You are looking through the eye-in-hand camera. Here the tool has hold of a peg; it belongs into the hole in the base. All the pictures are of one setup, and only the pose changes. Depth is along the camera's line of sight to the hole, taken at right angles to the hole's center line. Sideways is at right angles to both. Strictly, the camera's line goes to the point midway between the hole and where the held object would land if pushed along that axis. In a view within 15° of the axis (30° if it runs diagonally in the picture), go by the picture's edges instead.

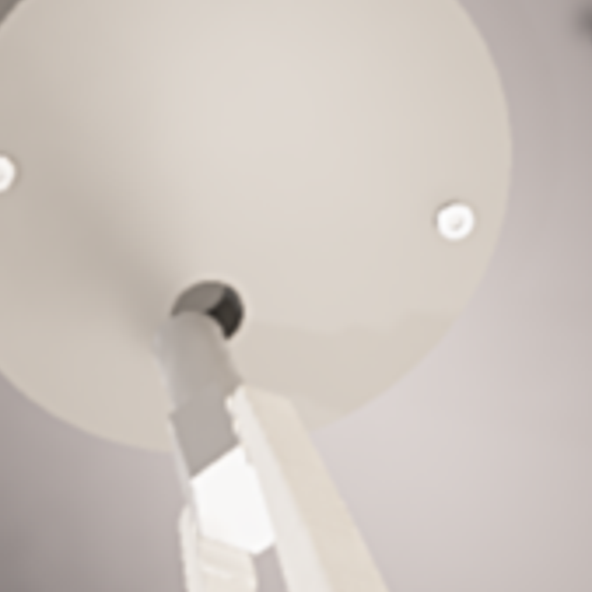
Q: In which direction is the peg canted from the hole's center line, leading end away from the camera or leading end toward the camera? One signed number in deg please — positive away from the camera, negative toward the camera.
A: 0
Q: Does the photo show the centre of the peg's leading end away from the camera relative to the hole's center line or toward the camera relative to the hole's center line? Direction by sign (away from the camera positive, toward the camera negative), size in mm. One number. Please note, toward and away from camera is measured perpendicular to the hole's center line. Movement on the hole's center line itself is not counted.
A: 2.6
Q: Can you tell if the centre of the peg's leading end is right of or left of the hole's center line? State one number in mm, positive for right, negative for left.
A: -4.5
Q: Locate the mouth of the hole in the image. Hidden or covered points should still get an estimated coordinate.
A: [207, 314]

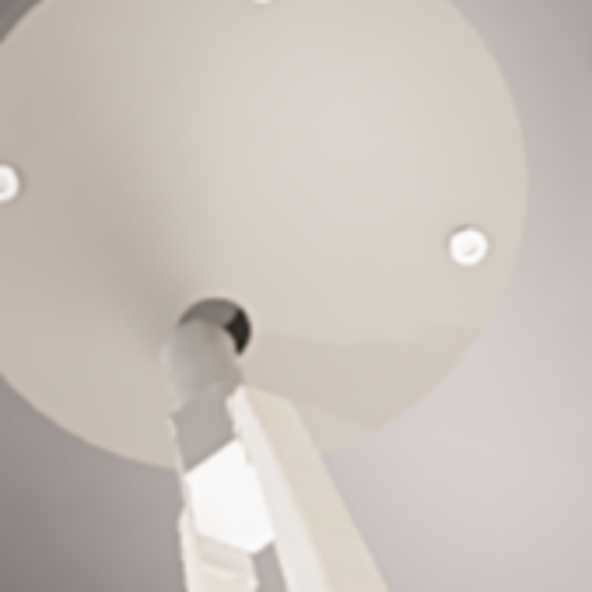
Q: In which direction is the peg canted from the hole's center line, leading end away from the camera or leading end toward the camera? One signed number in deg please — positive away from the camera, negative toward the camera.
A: 1
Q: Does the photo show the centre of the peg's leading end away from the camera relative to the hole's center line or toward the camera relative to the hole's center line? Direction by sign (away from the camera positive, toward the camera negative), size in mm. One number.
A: 2.4
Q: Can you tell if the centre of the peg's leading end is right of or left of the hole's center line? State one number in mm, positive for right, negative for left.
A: -3.2
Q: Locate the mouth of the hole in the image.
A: [214, 331]

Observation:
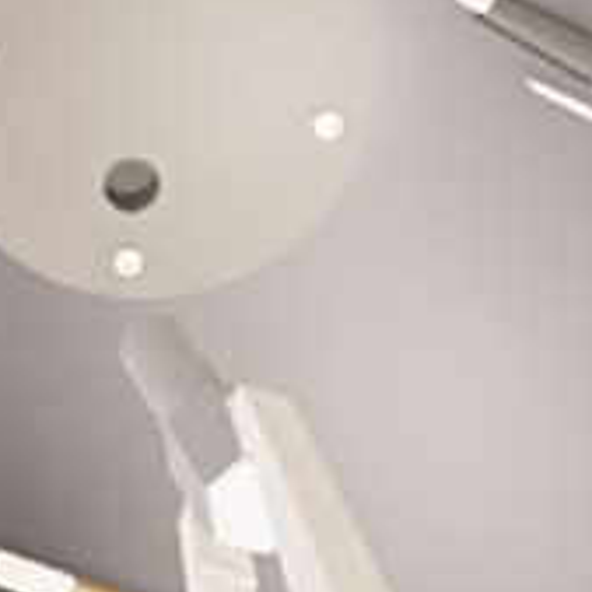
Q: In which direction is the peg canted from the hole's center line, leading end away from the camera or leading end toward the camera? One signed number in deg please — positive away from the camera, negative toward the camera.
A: -7
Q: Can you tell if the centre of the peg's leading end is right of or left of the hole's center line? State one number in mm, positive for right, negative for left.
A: -2.1
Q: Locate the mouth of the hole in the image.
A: [131, 185]

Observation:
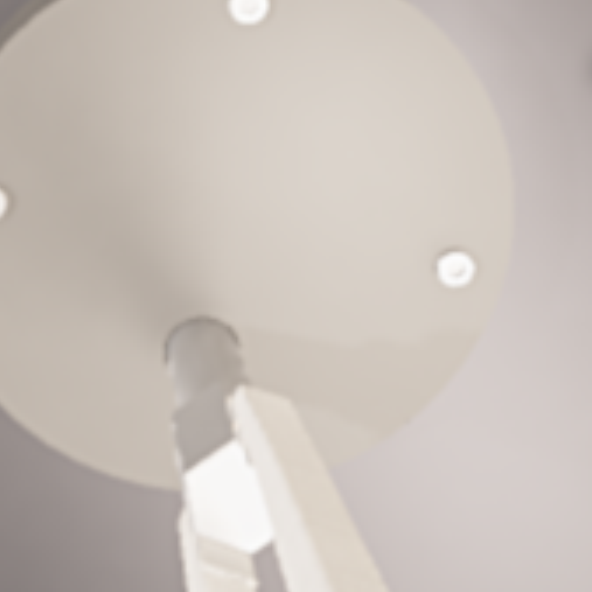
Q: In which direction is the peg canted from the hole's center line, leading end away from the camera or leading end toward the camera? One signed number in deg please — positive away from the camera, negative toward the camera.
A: 0
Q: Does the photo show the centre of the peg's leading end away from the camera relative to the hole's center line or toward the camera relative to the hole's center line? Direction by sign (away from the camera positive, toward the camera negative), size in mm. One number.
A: 0.0
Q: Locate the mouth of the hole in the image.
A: [202, 352]

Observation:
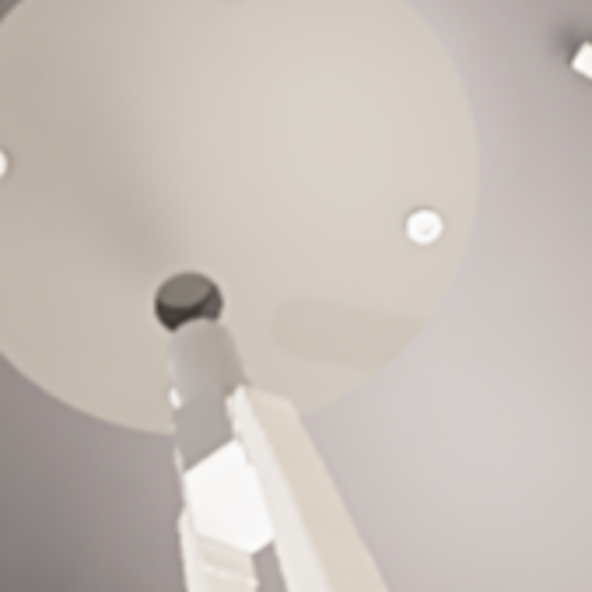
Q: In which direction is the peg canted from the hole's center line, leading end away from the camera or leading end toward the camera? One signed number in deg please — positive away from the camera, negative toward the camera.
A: 0
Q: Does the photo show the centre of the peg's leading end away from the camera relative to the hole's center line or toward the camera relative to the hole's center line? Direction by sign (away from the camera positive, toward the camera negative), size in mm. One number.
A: 0.0
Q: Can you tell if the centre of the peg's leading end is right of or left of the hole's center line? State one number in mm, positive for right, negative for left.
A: 0.0
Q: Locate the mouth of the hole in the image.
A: [188, 304]

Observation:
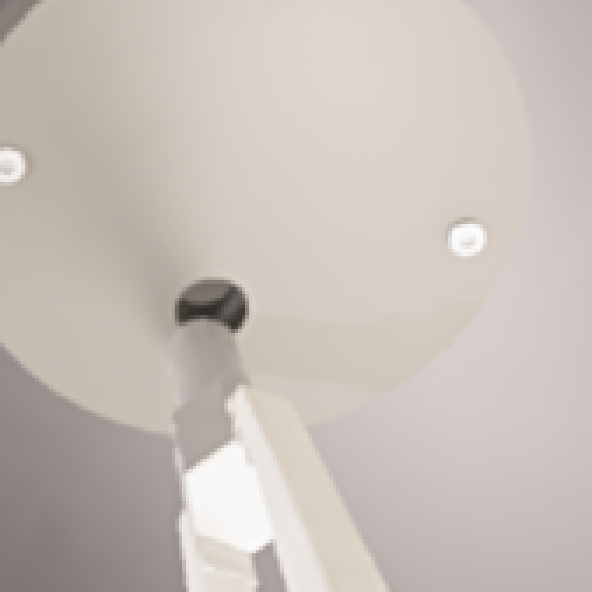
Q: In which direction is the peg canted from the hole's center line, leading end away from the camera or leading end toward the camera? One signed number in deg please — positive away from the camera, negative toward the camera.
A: 7
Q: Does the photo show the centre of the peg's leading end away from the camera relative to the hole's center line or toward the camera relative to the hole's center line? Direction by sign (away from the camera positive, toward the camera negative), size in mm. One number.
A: 3.6
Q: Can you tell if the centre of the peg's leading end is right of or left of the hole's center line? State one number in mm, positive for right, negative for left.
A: -2.9
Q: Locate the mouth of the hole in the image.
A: [212, 310]
